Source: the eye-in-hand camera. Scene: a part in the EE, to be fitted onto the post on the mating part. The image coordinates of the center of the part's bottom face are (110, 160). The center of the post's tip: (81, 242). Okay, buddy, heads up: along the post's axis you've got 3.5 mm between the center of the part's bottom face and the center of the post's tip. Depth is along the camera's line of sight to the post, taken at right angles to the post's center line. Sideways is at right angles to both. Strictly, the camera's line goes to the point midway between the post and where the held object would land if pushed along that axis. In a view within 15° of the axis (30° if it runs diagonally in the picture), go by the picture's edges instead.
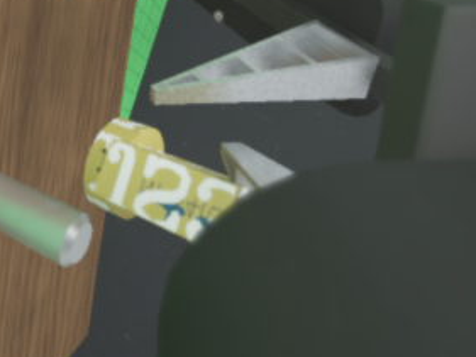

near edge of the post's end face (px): (73, 240)
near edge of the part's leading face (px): (90, 147)
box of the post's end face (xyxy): [70, 222, 91, 263]
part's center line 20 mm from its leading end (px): (176, 188)
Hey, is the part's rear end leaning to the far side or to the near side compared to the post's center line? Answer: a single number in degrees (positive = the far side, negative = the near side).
-6
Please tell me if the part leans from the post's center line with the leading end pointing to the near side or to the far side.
far side
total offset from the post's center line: 25 mm
